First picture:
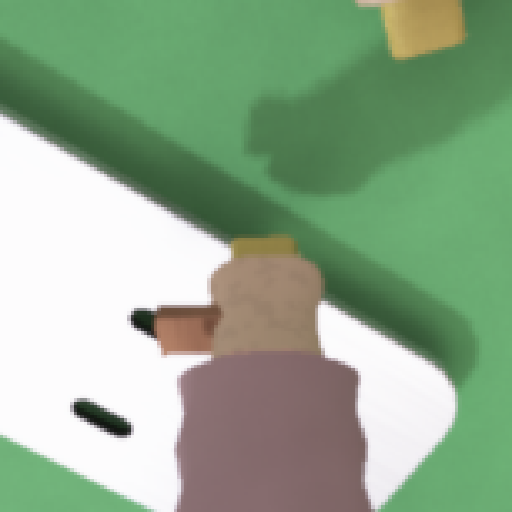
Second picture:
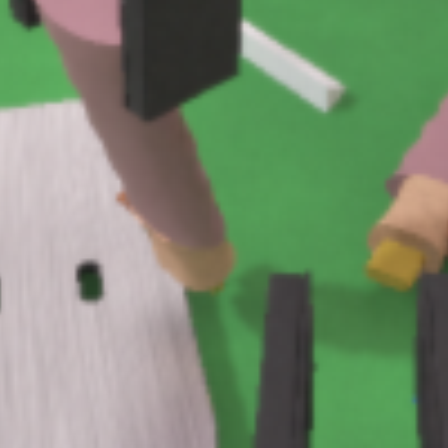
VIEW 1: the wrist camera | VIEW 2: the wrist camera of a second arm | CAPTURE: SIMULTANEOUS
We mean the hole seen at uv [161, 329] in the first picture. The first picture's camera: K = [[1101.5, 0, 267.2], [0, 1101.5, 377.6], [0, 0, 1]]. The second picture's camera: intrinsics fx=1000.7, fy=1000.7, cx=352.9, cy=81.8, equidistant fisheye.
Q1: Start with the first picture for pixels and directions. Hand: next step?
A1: Tilt the held piece's tail end 8° left and 15° to the near side, pivoting on its tip. Twist it 32° clockwise, as seen from its tail end. Shift the held piece 11.4 mm left and 17.1 mm to the far side. Then guide it straight in.
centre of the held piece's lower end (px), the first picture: (263, 245)
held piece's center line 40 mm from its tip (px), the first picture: (272, 494)
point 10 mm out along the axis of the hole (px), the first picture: (151, 367)
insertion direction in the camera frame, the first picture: [0.05, -0.54, 0.84]
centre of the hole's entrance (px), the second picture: (90, 281)
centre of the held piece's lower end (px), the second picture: (204, 276)
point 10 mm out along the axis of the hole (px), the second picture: (82, 241)
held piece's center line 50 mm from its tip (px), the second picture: (126, 97)
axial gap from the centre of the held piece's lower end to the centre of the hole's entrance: 1.9 mm
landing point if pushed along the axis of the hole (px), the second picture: (205, 284)
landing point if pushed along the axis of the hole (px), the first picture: (264, 239)
